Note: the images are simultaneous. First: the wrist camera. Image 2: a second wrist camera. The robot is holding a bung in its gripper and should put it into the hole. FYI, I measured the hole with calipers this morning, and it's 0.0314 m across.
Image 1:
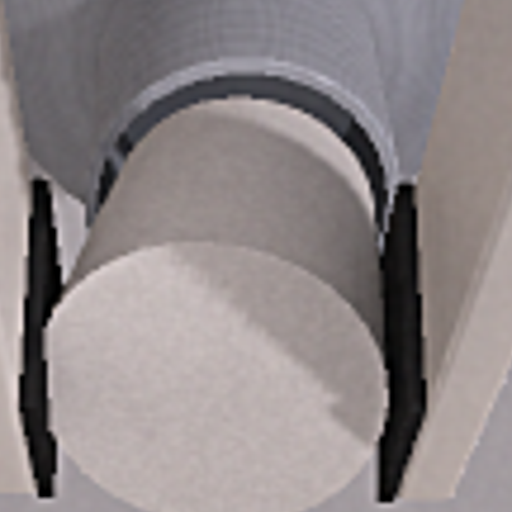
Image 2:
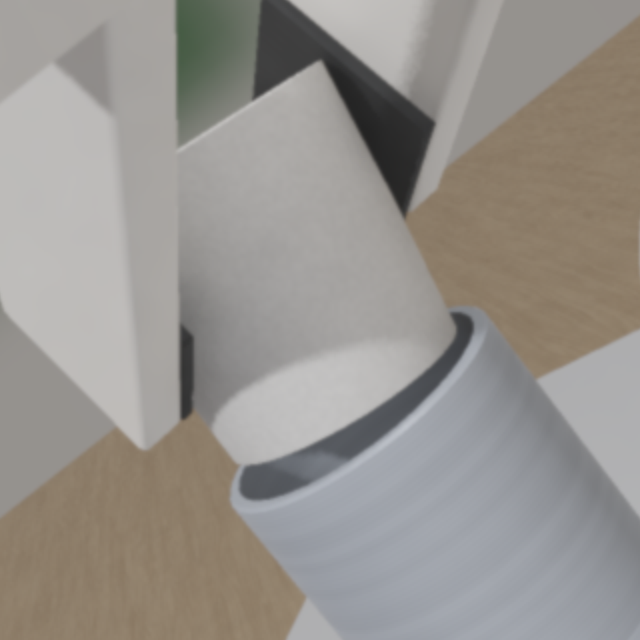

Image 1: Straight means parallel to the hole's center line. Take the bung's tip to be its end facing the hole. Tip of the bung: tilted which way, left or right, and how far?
7° to the right
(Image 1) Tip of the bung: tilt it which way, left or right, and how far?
7° to the left
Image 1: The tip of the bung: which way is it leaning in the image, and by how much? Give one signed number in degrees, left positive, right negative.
-7°
